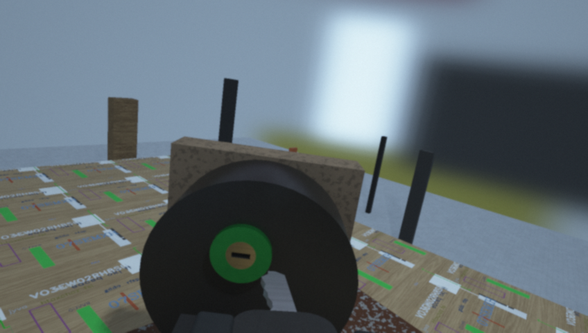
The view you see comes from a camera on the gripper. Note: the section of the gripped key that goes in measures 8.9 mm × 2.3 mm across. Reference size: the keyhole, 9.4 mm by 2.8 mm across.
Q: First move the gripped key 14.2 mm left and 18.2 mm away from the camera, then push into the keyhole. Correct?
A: No. Tilt the gripped key's rear end 6° left and 13° away from the camera, pivoting on its tip. Then make that move, and push it straight in.
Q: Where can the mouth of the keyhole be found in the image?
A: [240, 255]
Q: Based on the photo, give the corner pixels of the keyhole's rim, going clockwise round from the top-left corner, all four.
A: [231, 251], [250, 254], [249, 259], [231, 256]
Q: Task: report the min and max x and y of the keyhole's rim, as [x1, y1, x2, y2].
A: [231, 251, 250, 259]
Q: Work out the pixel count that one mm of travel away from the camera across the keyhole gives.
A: 1.8
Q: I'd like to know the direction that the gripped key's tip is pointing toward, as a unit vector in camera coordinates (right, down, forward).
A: [-0.15, -0.04, 0.99]
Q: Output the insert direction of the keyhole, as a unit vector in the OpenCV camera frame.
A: [-0.01, -0.25, 0.97]
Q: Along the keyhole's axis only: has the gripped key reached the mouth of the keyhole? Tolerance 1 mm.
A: No
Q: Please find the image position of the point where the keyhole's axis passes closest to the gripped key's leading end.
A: [225, 309]
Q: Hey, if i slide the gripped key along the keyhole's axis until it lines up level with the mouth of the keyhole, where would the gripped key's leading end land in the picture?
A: [276, 227]
